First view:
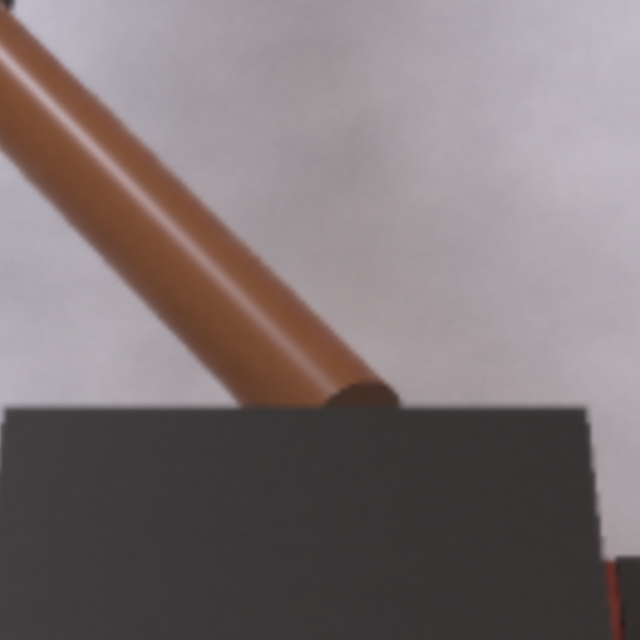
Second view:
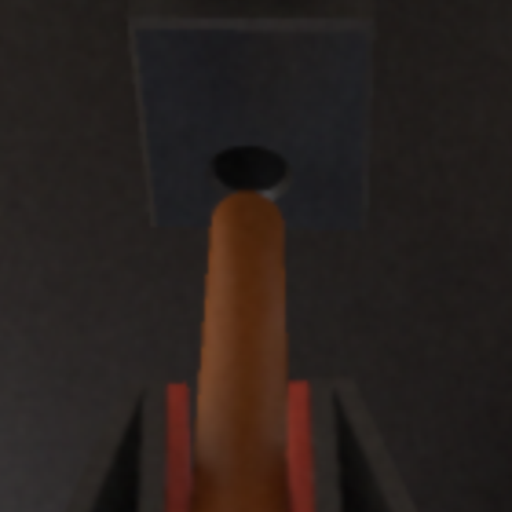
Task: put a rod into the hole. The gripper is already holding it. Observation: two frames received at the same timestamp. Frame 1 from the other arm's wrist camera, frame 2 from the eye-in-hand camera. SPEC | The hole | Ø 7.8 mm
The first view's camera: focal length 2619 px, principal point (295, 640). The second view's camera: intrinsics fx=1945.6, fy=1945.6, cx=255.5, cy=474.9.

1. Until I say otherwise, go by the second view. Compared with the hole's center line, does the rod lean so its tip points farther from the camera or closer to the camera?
Farther
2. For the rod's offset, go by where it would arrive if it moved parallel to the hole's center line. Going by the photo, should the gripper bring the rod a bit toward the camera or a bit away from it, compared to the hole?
A bit away from the camera, 3.0 mm.
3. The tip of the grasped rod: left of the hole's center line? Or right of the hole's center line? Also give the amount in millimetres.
Right, 0.1 mm
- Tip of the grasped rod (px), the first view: (350, 432)
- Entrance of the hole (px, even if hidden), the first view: (402, 541)
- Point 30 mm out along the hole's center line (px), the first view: (390, 217)
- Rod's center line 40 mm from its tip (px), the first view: (44, 120)
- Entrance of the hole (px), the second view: (249, 175)
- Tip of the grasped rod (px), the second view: (247, 226)
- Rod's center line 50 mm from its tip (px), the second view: (242, 420)
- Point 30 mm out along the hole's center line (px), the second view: (235, 401)
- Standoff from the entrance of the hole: 9.6 mm
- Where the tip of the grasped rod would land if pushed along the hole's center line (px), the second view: (251, 157)
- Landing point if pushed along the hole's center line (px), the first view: (352, 545)
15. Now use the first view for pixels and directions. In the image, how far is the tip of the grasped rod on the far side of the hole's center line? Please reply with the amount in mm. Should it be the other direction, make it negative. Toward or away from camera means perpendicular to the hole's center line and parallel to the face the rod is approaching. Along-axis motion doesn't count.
+0.2
